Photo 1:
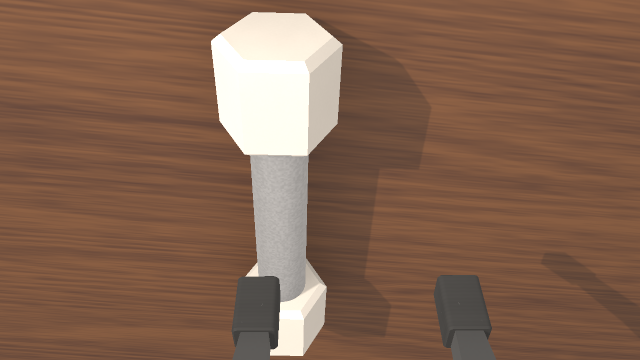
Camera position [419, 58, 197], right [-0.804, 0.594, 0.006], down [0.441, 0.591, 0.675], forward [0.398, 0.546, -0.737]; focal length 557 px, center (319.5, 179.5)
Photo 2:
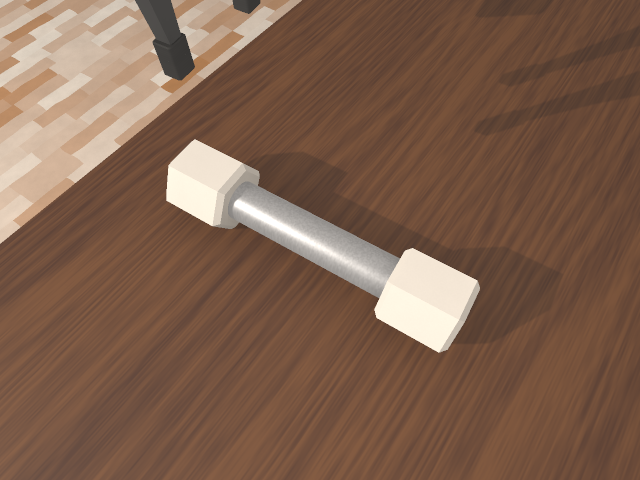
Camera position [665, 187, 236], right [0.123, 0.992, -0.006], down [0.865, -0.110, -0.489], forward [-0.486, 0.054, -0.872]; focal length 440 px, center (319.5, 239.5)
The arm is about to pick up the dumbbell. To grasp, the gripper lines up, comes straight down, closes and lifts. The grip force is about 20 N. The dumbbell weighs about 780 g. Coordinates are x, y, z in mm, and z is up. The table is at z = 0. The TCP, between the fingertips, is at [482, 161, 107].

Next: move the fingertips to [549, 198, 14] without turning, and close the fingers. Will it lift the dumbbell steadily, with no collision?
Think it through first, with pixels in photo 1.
Open fingertips: [229, 213] and [316, 212]
Their height above the table: 14 mm
Way in: clear.
The fingers overlap it by 18 mm from their tips.
Width at the pads: 23 mm
Once gripped, the pads press on it head-on.
Weight: about 780 g
Center of mass: [280, 215], 5 mm horizontally from the middle of where it's gripped
The pads can hold that.
Answer: Yes
